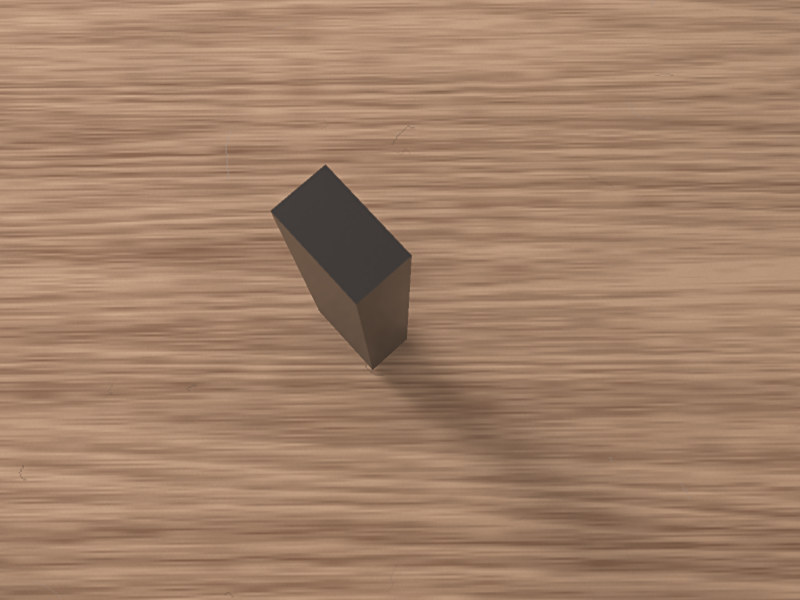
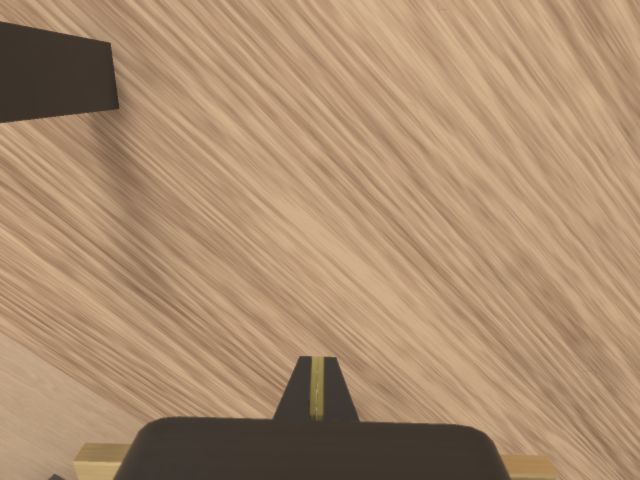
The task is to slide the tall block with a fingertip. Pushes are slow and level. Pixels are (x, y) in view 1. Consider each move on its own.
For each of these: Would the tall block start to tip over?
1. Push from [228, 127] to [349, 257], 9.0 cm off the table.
Yes
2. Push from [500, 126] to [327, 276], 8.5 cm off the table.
Yes
